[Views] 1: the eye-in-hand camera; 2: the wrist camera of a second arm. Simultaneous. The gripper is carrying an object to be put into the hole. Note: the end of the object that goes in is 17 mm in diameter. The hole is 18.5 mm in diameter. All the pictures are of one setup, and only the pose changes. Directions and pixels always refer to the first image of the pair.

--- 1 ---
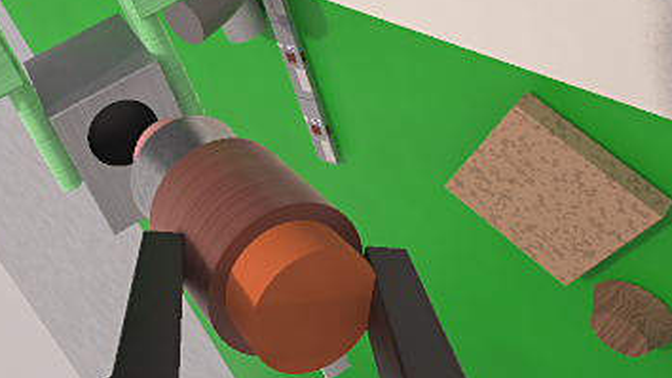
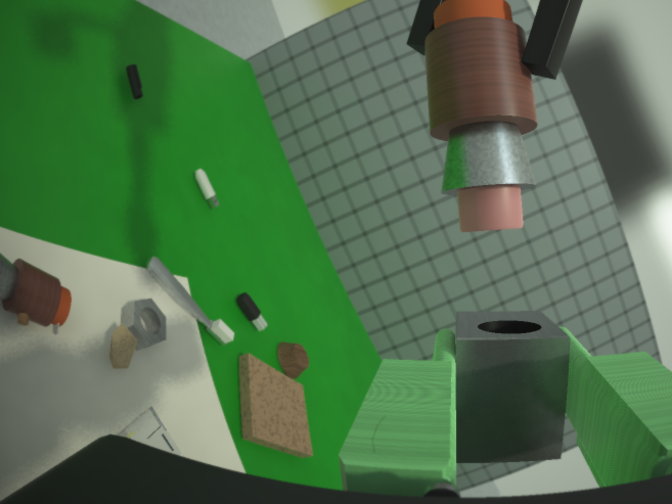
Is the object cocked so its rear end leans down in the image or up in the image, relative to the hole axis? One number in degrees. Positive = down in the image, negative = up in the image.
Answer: -2

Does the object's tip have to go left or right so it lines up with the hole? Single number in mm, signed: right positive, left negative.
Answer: -2.9

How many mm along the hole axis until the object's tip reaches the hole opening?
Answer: 27.8 mm

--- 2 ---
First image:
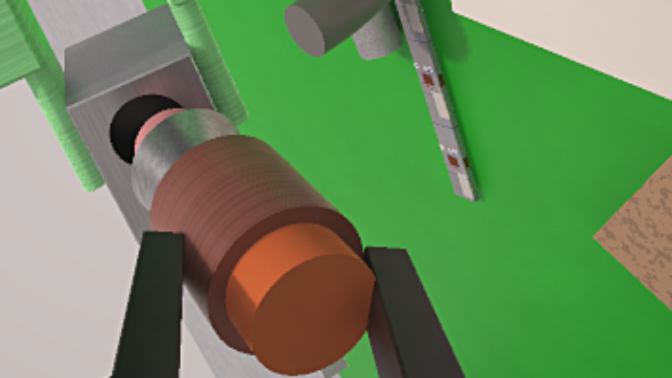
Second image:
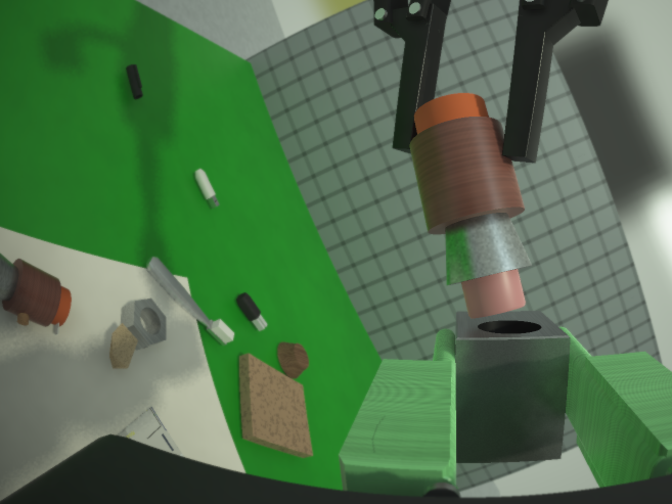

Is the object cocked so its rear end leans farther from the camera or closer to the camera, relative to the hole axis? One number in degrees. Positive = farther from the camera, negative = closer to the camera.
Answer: 4

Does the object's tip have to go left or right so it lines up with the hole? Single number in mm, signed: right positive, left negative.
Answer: -3.7

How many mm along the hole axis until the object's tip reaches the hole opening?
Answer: 4.1 mm

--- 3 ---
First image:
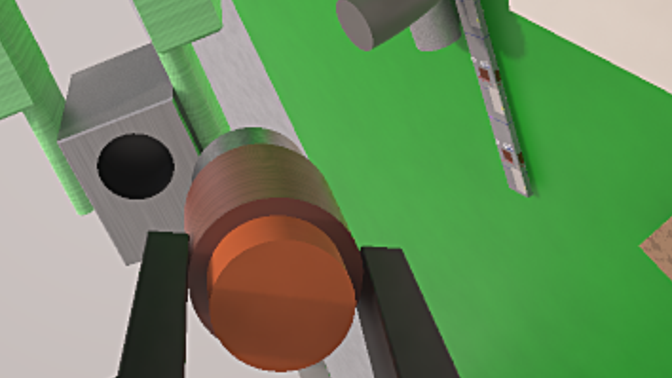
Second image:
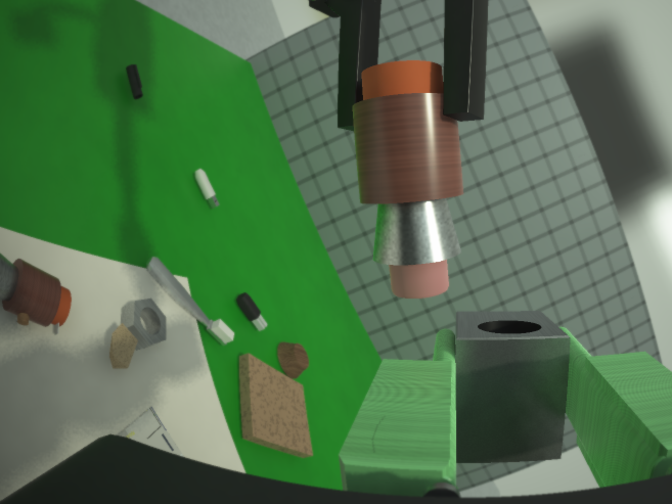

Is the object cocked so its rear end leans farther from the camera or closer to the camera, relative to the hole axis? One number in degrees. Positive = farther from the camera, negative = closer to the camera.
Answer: -11

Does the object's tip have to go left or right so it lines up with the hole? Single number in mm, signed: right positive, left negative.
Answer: -25.8

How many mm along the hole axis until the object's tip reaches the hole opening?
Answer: 10.1 mm

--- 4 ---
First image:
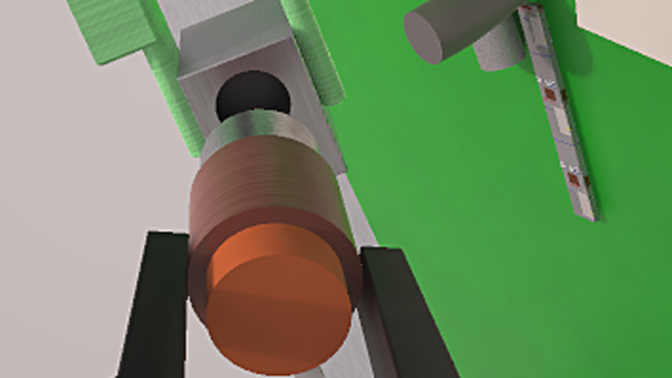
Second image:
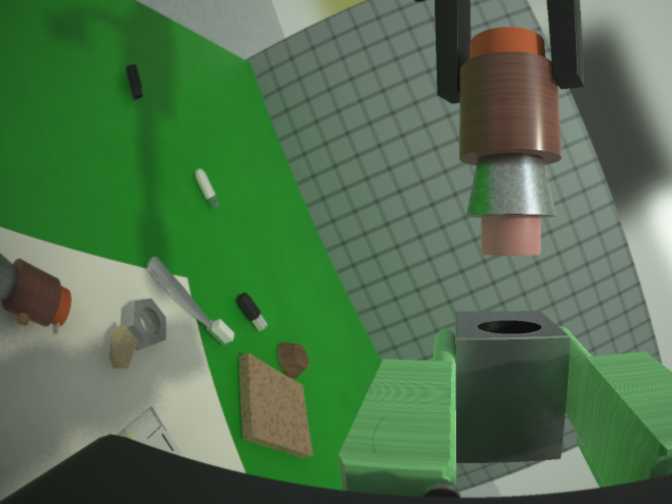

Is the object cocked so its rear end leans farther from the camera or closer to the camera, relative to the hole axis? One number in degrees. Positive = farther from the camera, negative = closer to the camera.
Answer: 0

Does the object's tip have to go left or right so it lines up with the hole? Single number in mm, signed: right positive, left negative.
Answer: 0.0

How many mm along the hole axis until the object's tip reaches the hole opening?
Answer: 21.0 mm

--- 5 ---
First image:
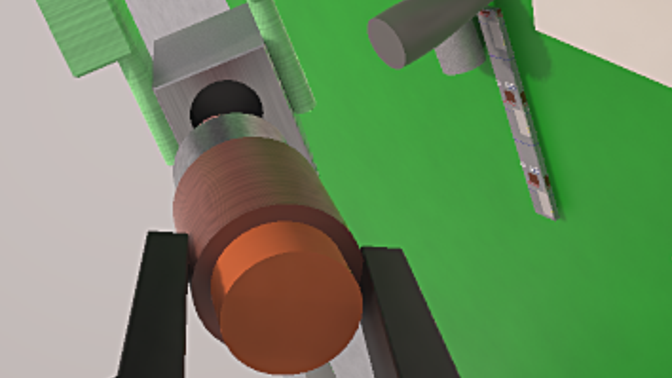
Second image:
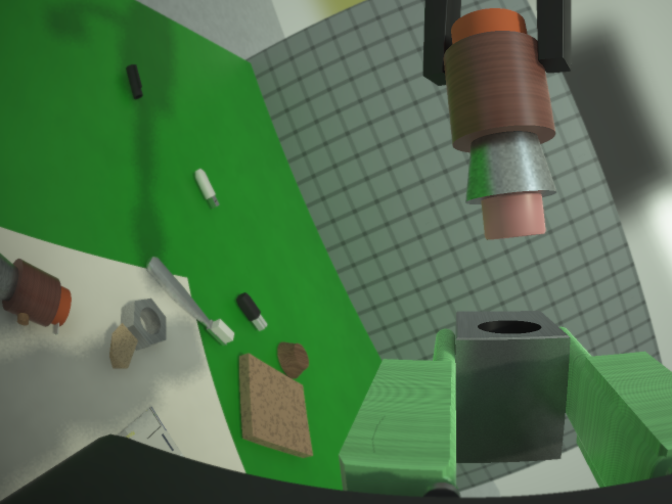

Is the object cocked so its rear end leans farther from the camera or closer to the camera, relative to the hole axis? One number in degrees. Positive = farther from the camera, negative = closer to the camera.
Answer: 0

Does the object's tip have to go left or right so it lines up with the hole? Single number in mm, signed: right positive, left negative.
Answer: 1.7

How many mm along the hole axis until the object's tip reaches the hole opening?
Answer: 26.0 mm

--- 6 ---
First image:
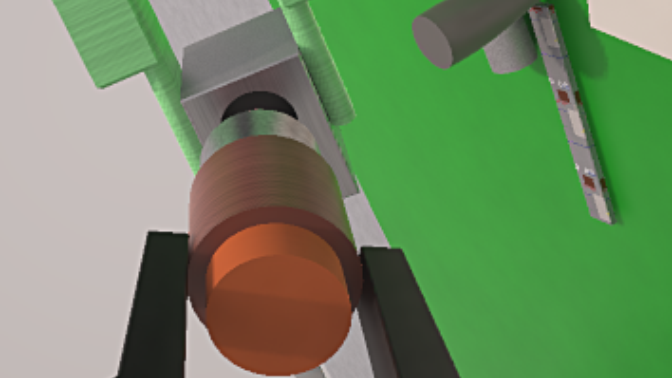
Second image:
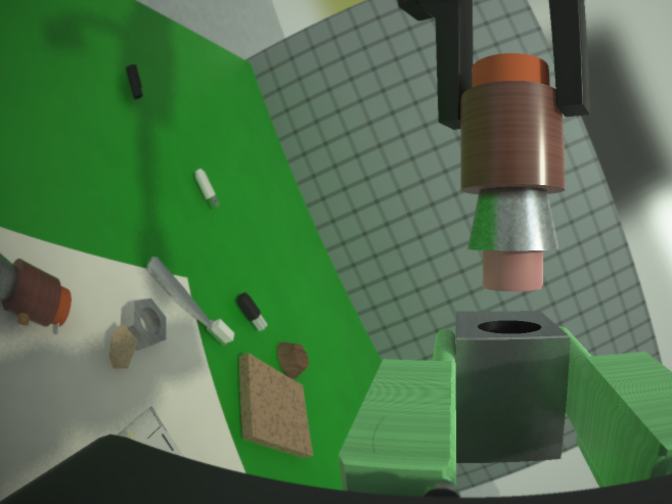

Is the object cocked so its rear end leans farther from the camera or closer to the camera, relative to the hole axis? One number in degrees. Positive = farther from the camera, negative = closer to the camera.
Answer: 0

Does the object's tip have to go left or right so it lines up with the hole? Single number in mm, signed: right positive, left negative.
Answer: 0.9

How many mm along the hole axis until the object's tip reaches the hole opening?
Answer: 11.7 mm
